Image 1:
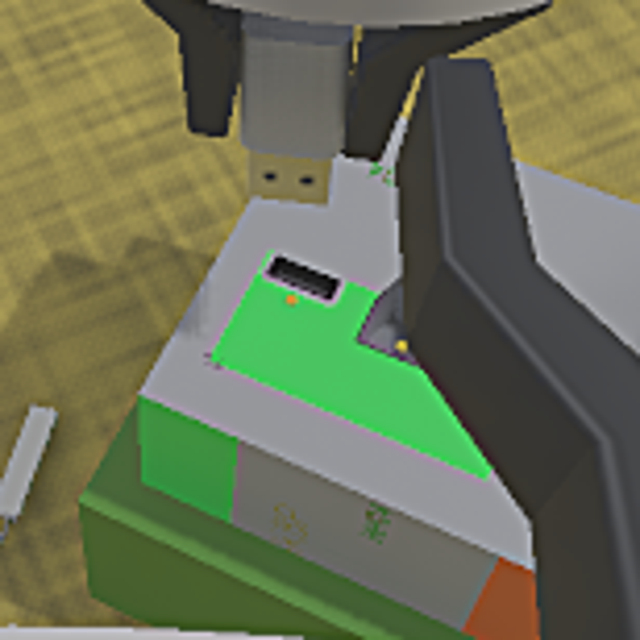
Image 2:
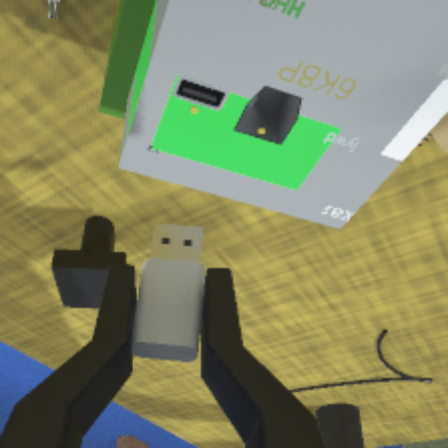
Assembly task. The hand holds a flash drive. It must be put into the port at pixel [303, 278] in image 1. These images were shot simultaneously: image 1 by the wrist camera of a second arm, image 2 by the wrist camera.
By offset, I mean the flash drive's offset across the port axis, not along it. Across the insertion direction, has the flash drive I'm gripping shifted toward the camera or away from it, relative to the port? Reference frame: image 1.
It has shifted toward the camera.
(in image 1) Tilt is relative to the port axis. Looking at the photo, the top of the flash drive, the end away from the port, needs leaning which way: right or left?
right
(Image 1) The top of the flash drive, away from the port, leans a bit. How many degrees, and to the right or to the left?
2° to the left
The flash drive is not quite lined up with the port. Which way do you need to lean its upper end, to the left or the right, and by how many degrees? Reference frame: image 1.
To the right, 2°
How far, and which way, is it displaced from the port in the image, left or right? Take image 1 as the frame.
4.1 mm left
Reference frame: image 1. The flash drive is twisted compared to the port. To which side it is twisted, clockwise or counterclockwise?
Counterclockwise
